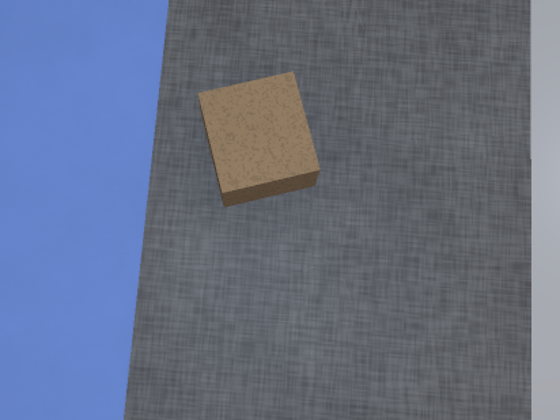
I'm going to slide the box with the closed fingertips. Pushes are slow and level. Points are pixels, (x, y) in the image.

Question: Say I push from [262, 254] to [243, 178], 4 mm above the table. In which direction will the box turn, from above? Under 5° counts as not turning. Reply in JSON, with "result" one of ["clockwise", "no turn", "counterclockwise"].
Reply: {"result": "clockwise"}
